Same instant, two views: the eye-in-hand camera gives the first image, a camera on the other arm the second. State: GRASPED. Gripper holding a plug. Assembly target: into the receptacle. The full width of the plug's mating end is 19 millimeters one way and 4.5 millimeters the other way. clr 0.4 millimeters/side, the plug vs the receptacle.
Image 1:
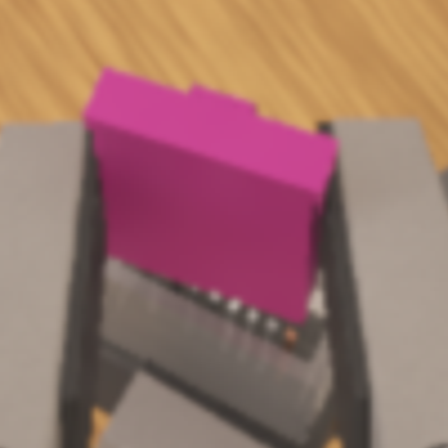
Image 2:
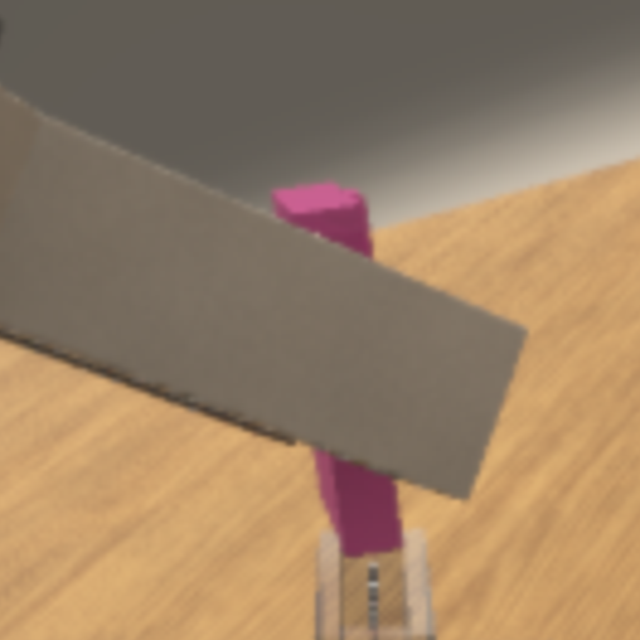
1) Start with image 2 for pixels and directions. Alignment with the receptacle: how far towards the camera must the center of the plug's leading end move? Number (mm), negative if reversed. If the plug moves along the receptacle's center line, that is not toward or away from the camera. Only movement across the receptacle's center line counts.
1.5
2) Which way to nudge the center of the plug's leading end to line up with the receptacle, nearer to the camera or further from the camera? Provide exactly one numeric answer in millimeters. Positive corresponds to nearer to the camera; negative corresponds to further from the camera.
1.5
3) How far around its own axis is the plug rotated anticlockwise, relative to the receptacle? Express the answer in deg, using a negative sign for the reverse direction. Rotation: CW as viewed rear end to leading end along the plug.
7
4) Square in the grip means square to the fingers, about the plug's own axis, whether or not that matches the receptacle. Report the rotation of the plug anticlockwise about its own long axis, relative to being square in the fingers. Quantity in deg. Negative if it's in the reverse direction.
-21
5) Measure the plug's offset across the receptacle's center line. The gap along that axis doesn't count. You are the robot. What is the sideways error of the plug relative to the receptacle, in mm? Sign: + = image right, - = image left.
-0.9 mm
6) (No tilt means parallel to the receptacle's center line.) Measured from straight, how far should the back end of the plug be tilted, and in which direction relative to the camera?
4°, toward the camera
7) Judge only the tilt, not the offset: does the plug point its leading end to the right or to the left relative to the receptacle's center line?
right
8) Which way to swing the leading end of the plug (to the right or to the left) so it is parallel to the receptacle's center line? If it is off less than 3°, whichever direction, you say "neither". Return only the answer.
left
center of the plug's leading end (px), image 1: (212, 269)
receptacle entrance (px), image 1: (226, 292)
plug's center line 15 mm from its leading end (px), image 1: (210, 192)
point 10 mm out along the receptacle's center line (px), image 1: (238, 236)
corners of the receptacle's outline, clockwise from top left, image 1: (147, 223), (333, 319), (309, 364), (121, 265)
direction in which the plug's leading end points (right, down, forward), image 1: [0.04, 0.65, 0.76]
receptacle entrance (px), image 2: (373, 579)
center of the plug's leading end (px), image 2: (360, 523)
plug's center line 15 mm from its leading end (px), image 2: (333, 337)
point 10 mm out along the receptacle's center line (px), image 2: (370, 456)
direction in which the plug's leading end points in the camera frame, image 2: [0.14, 0.98, 0.13]
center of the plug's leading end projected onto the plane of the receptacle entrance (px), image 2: (361, 573)
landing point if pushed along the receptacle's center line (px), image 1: (207, 292)
